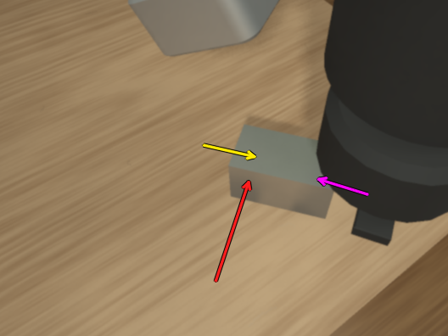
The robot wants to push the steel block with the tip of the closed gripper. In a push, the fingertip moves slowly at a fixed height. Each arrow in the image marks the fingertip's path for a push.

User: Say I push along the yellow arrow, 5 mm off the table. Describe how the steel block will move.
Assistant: It slides, and turns clockwise by about 5° (seen from above).
